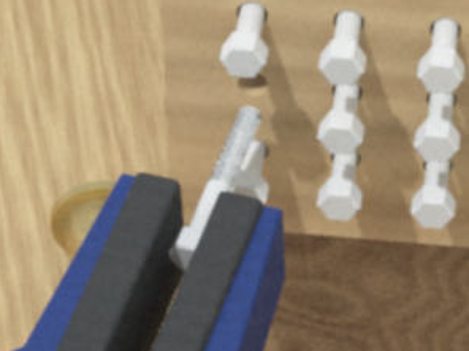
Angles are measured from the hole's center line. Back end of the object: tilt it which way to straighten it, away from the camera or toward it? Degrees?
Toward the camera, 9°

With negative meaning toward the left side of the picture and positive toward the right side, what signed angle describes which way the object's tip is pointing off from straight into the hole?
+10°

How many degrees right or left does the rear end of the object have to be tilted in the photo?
10° right.

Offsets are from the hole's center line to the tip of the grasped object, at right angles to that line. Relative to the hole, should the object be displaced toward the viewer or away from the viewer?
Toward the viewer

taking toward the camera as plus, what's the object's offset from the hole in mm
-2.2 mm
